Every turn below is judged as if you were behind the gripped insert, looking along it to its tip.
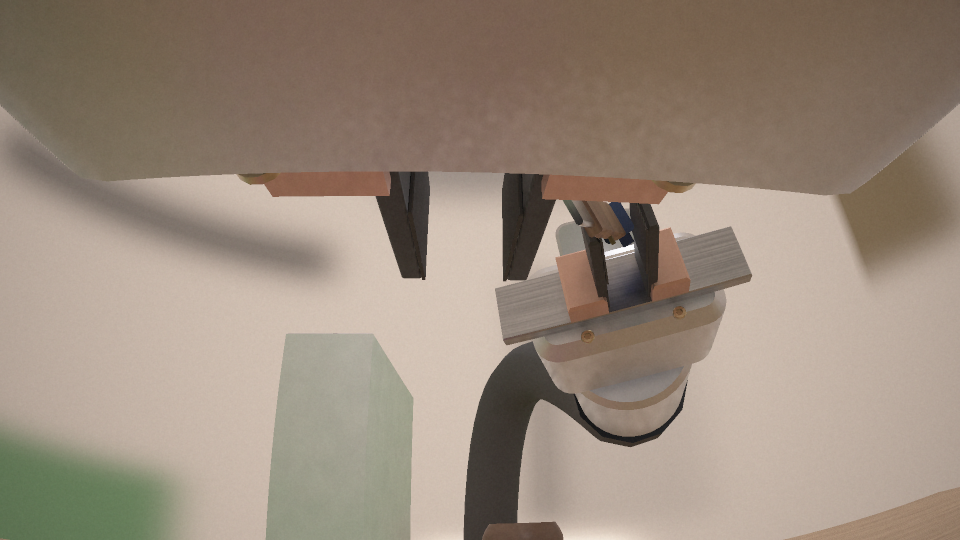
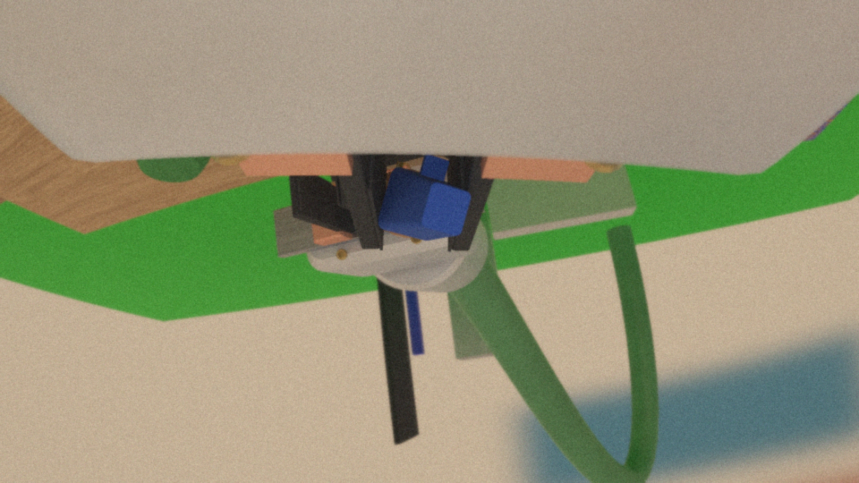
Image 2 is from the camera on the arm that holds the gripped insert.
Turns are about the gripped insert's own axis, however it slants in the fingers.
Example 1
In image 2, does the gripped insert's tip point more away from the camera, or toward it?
away
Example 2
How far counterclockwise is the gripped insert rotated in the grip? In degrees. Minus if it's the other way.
-14.9
